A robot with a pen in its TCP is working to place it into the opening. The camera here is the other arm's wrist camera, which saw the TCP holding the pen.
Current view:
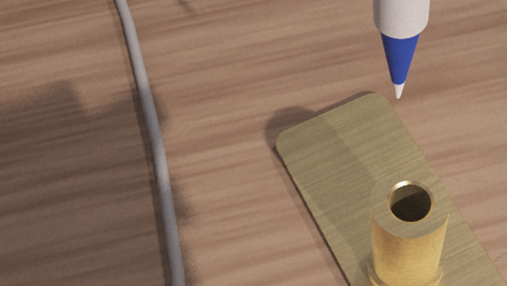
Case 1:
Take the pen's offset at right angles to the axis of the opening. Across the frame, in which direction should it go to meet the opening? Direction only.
right

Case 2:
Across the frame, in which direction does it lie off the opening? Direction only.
left

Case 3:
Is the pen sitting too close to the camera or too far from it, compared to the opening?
Too far

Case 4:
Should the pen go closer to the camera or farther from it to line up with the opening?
Closer

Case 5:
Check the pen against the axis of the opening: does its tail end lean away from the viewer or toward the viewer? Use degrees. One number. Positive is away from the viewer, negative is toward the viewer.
0

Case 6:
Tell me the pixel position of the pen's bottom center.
x=397, y=96

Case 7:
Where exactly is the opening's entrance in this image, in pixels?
x=410, y=201

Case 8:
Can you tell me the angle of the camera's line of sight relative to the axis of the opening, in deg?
28°

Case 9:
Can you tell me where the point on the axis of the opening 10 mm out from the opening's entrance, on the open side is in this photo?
x=412, y=182

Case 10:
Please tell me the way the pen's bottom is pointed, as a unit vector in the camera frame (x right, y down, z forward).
[0.01, 0.39, 0.92]

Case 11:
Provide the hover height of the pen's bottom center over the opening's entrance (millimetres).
41.3 mm

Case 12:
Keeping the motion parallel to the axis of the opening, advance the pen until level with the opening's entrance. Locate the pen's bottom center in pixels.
x=394, y=193
